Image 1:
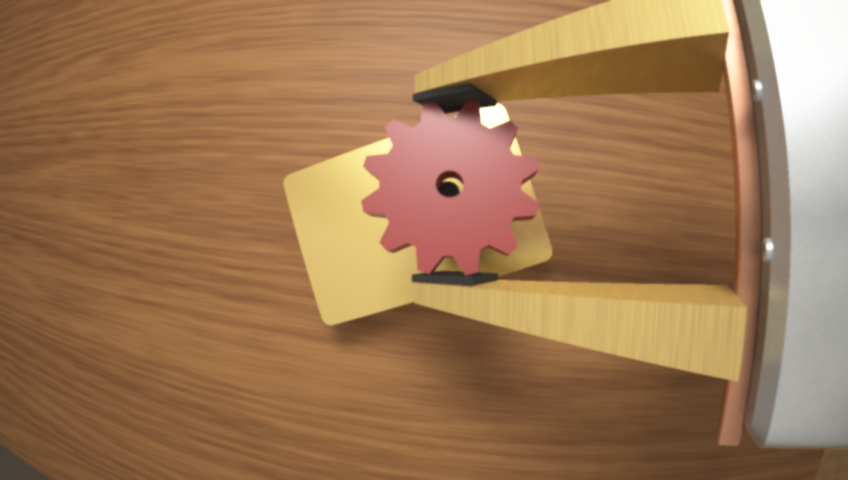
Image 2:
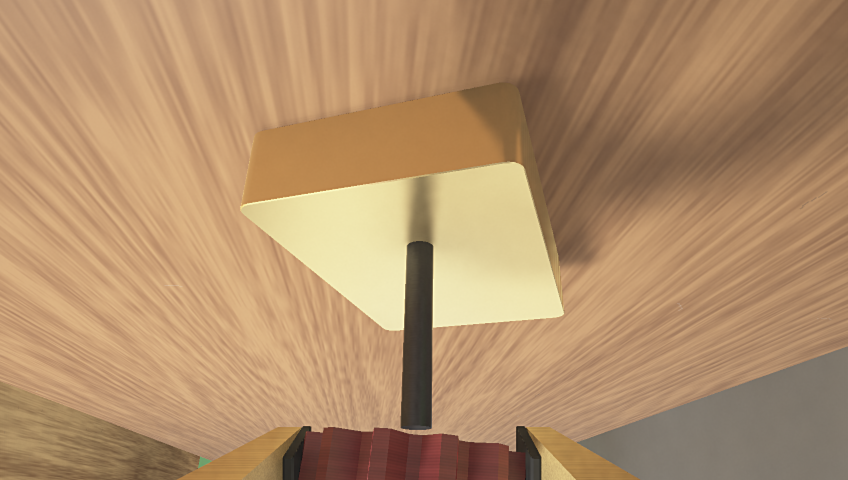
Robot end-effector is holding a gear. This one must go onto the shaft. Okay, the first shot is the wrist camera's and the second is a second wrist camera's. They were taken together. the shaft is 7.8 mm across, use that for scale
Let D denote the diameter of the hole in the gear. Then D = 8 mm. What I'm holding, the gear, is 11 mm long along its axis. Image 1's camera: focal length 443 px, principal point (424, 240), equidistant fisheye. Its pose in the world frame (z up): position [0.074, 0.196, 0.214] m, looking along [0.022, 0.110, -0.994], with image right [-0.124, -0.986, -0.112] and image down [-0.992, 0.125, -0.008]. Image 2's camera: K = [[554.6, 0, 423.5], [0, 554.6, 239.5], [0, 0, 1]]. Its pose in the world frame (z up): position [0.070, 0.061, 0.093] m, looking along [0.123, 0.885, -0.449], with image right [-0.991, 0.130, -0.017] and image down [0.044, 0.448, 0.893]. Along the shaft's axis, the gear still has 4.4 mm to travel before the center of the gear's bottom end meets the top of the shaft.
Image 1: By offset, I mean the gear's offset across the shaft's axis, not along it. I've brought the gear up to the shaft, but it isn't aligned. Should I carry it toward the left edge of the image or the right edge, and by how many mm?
The left edge, 1.4 mm
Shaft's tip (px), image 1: (447, 192)
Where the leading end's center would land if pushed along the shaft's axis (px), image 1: (452, 192)
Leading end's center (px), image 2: (415, 446)
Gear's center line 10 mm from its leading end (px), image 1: (449, 184)
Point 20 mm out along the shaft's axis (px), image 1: (443, 184)
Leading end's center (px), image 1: (451, 191)
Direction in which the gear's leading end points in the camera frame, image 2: [0.09, -0.89, 0.45]

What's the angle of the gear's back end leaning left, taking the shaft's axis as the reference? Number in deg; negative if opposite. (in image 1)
0
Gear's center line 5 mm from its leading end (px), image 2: (413, 468)

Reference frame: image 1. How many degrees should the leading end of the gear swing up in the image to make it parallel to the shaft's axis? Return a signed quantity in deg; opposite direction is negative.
+4
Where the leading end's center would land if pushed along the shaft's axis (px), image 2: (415, 427)
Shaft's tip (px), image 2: (416, 427)
